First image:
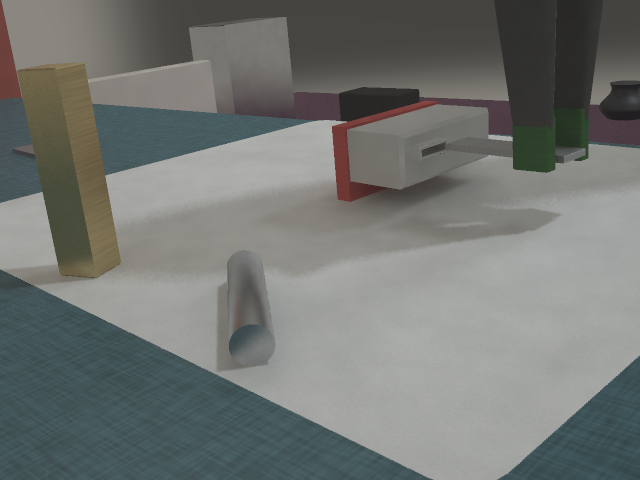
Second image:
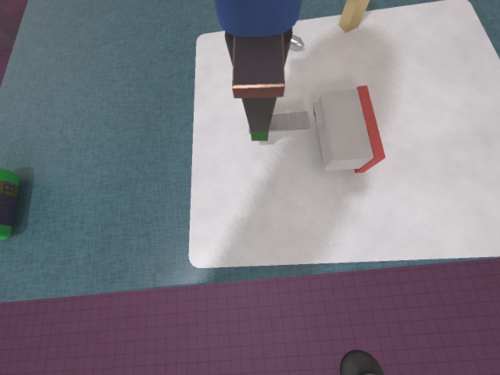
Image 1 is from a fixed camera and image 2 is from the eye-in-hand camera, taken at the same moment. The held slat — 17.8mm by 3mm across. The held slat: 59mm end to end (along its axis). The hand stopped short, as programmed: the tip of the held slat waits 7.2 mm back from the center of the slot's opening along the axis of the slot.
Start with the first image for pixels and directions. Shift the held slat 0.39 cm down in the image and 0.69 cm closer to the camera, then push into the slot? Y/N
Yes. It's already straight, so go ahead.
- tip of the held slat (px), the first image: [456, 143]
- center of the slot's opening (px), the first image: [434, 149]
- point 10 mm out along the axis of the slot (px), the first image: [451, 151]
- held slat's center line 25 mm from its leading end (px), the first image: [503, 148]
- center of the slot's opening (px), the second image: [314, 113]
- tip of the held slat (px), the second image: [308, 119]
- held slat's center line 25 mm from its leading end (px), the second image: [282, 122]
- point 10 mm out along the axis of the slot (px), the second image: [304, 114]
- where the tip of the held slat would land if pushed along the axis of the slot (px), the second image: [316, 119]
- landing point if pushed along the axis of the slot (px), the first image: [443, 142]
